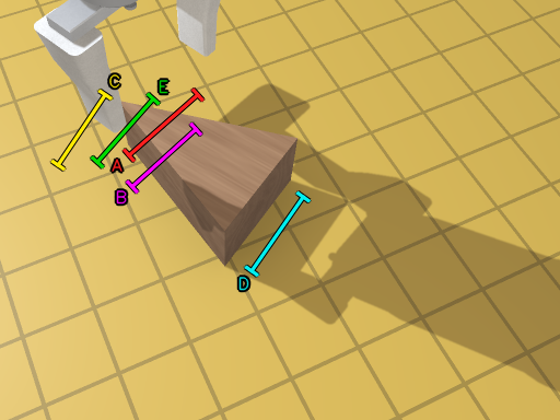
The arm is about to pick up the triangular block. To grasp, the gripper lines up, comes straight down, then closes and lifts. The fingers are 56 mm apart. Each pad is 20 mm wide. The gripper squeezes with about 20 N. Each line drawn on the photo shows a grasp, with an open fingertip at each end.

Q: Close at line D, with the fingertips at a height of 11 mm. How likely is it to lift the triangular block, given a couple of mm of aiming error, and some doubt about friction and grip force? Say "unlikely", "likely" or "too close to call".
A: unlikely
